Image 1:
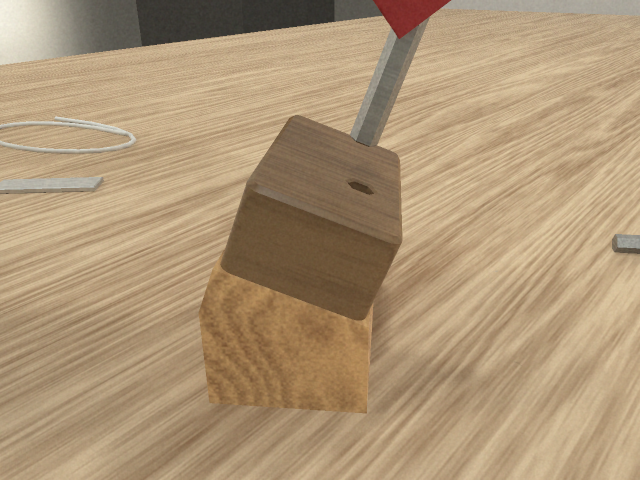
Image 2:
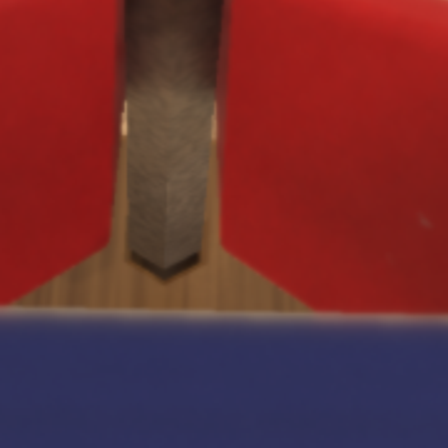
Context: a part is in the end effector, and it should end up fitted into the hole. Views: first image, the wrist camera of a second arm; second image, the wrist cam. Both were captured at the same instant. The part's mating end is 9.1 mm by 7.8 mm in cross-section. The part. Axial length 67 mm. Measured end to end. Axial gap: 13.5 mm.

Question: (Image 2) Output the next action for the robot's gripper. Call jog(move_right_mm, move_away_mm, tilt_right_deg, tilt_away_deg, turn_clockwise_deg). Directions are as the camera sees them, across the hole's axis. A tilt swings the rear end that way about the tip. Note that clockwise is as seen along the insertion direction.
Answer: jog(0.2, 5.0, 1, 0, 0)
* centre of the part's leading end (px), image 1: (362, 141)
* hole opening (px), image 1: (361, 186)
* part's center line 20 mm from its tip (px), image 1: (387, 79)
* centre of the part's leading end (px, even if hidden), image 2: (165, 231)
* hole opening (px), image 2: (166, 239)
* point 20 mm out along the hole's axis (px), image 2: (172, 162)
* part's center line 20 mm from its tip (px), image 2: (168, 145)
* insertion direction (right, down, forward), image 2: [-0.08, 0.62, 0.78]
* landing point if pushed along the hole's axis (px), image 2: (161, 279)
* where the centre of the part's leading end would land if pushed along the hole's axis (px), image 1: (347, 180)
